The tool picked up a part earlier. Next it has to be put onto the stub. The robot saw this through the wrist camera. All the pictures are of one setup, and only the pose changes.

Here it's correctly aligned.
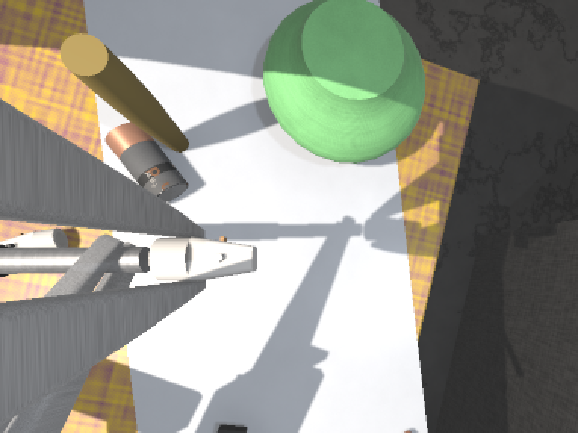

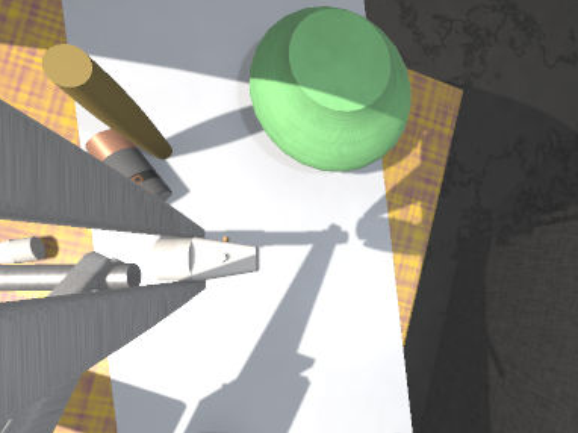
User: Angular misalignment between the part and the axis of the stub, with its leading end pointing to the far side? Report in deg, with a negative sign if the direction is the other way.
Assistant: -0.9

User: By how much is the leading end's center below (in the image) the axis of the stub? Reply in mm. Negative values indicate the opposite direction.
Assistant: -6.0

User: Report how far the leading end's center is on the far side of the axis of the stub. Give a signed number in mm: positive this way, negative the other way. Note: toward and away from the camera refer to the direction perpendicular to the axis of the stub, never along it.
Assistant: -0.1

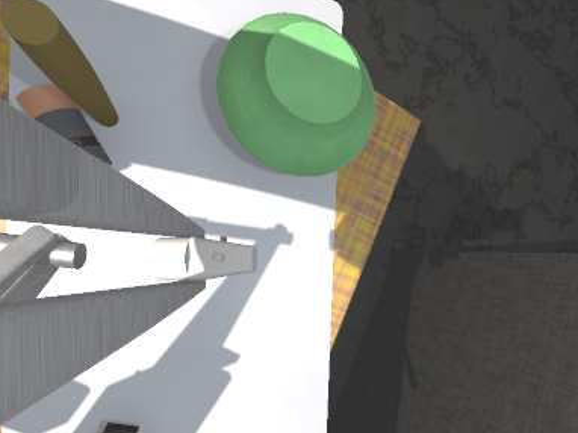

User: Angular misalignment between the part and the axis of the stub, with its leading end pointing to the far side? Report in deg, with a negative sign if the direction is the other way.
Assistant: 13.7

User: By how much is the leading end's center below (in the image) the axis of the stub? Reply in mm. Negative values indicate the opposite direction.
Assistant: -2.4

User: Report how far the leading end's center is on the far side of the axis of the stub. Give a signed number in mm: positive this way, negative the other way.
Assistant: -2.6

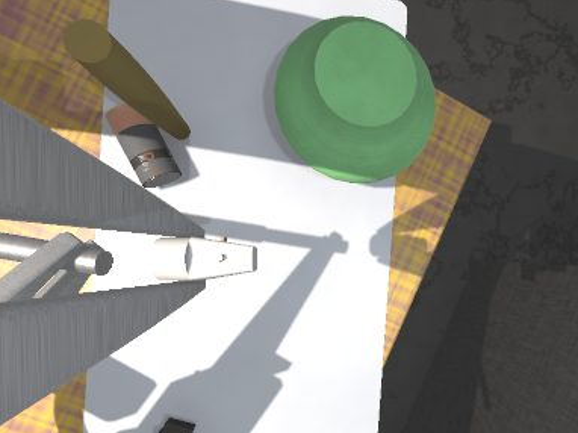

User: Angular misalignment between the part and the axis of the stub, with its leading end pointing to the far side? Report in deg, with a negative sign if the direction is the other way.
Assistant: 1.5

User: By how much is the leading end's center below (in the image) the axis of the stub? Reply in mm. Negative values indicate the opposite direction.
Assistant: -4.7

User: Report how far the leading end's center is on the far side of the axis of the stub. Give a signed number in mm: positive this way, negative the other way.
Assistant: 1.0

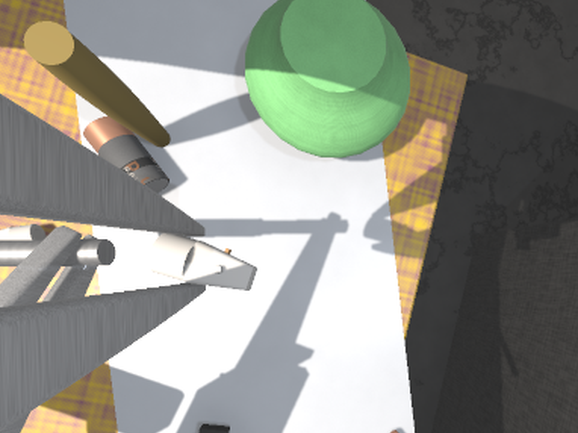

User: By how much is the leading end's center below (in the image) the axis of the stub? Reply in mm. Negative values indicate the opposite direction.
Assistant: 0.0

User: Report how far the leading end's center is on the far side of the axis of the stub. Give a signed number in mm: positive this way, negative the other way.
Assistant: 4.2

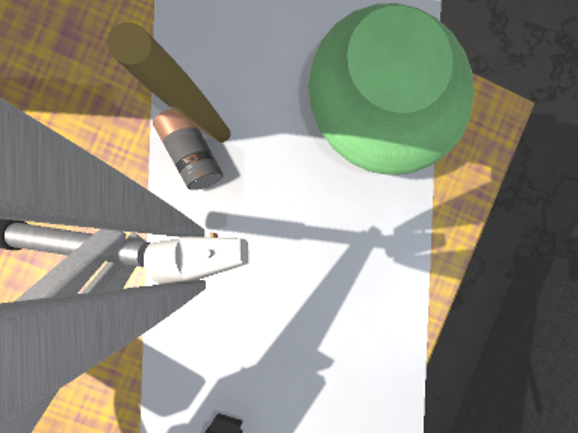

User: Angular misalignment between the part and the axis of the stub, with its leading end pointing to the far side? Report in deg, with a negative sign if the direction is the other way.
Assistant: 6.2

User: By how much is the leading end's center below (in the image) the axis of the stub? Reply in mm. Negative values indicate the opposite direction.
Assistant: 2.2

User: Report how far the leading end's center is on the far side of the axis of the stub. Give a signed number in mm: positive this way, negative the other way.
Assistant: 2.5

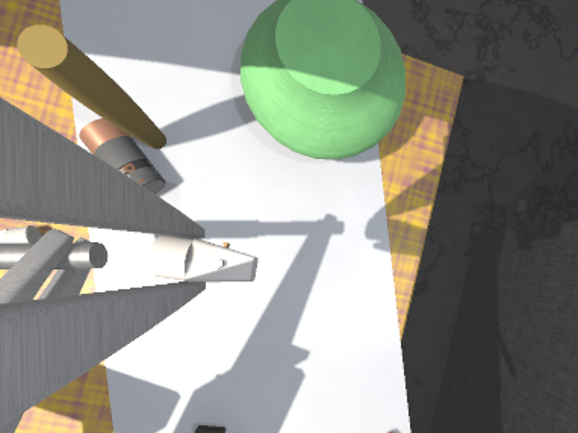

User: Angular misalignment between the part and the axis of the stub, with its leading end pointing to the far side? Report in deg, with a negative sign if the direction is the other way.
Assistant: -0.1

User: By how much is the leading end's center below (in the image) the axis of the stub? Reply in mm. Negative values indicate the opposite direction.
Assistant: 0.2

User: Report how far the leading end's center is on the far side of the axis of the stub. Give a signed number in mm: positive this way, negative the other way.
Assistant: 3.5

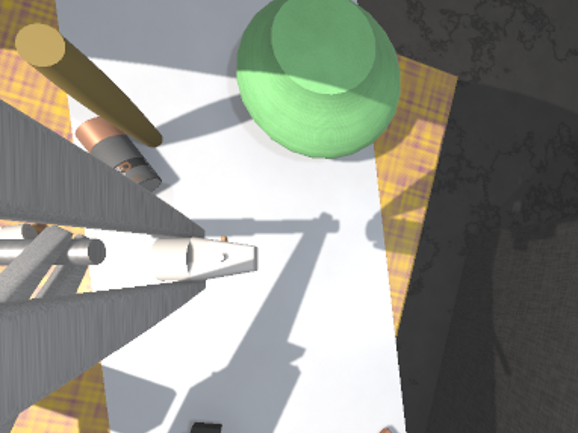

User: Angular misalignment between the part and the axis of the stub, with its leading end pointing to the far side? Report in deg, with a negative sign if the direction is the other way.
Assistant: -0.8

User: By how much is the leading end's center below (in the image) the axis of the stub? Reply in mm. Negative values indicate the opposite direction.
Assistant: 3.0

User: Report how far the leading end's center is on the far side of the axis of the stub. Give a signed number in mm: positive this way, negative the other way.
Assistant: 0.9
